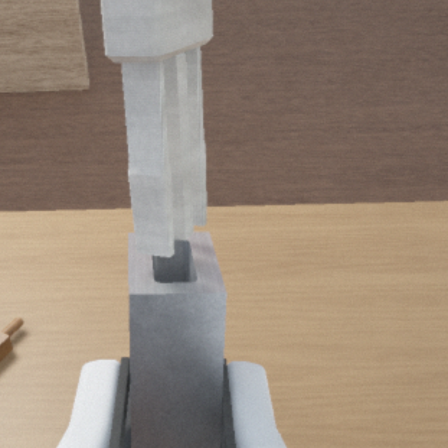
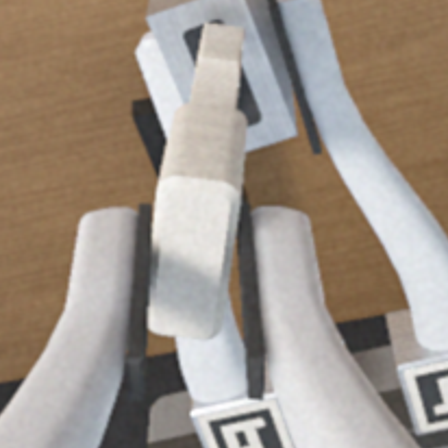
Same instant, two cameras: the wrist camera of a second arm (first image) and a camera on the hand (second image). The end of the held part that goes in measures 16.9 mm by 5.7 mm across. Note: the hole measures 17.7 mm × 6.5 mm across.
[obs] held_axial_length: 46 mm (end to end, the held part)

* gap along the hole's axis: 3.0 mm
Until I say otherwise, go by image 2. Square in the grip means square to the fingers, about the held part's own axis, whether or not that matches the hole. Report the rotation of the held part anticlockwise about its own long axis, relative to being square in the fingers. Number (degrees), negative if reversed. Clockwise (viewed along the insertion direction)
-6
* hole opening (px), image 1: (172, 259)
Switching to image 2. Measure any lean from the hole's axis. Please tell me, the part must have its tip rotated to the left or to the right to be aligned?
To the left.
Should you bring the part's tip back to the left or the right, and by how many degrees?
The left, 3°
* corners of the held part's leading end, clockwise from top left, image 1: (135, 253), (175, 219), (207, 222), (170, 257)
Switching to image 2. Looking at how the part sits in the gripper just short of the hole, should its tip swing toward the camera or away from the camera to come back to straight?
Its tip should swing 2° away from the camera.
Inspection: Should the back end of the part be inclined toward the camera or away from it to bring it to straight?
The back end should be inclined 2° toward the camera.
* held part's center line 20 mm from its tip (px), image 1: (165, 109)
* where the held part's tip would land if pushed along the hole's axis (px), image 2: (219, 65)
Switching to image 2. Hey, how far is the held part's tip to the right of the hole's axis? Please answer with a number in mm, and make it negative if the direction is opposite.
-0.6
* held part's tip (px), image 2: (219, 74)
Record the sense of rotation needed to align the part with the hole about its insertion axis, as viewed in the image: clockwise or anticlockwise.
anticlockwise
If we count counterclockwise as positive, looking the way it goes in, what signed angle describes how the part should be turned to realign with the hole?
27°
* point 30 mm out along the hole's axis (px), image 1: (174, 60)
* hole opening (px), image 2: (223, 77)
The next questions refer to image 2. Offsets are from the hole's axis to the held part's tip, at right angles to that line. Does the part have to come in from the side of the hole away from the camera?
No
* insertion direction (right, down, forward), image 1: [-0.01, 0.90, 0.43]
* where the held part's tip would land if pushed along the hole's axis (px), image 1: (173, 255)
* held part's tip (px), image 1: (173, 237)
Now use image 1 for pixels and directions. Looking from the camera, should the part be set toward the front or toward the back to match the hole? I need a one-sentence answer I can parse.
It should be set toward the front.
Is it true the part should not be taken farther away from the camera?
Yes
